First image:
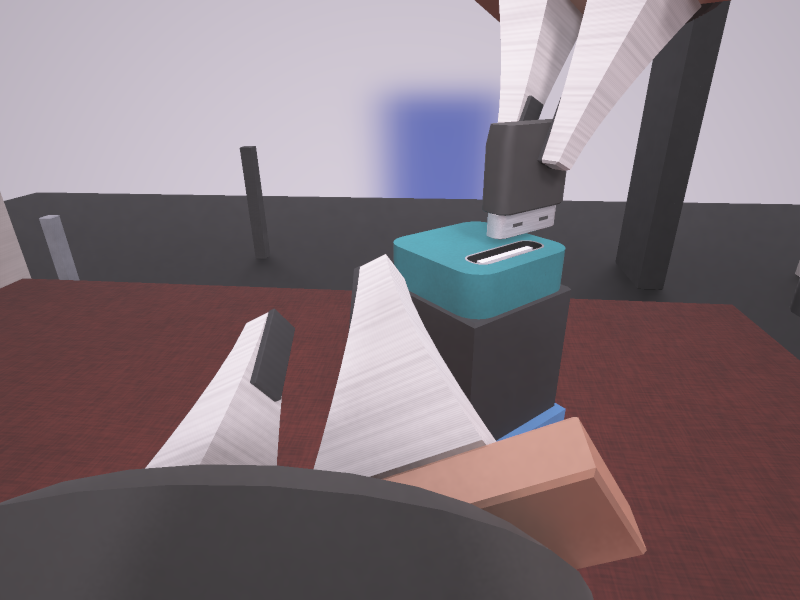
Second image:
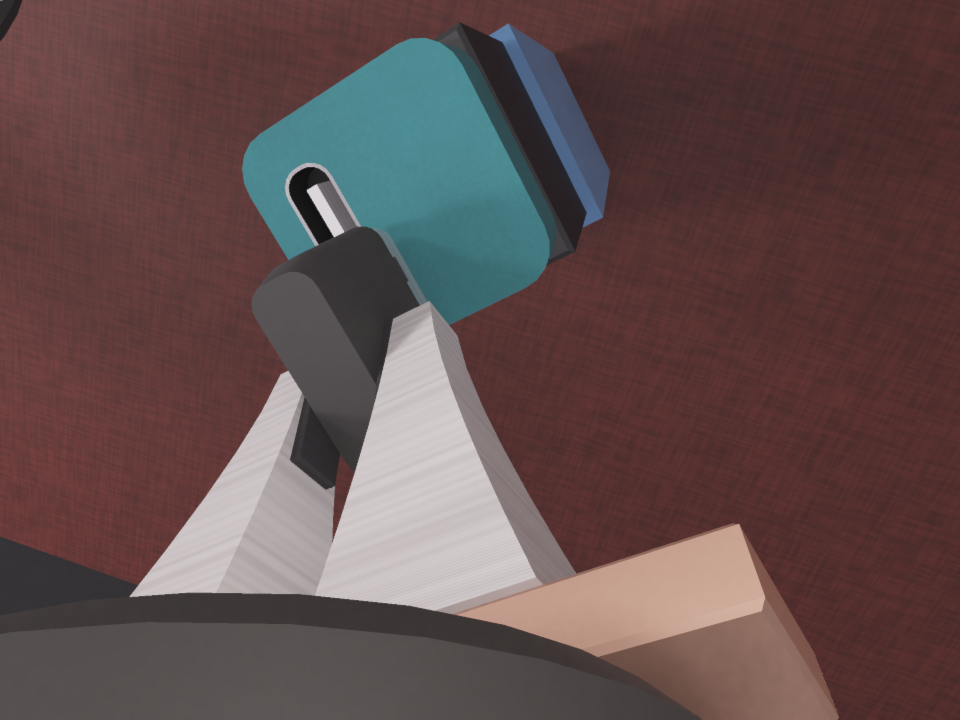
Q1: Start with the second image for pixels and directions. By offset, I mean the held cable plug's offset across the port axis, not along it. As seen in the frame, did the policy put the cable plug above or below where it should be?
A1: Below

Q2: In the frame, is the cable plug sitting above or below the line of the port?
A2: Below

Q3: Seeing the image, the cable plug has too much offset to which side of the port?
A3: The right
